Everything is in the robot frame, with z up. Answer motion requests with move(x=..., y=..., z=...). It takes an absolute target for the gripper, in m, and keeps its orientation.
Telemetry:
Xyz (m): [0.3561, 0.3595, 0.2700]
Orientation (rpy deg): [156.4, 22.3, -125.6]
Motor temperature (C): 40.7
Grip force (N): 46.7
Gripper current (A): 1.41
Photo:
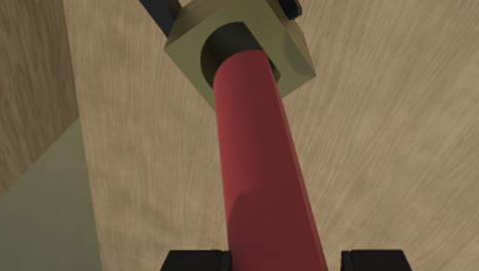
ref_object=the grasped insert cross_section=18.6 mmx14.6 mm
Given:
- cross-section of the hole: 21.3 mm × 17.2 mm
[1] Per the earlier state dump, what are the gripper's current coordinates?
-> [0.3561, 0.3595, 0.2700]
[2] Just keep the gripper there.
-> move(x=0.3561, y=0.3595, z=0.2700)
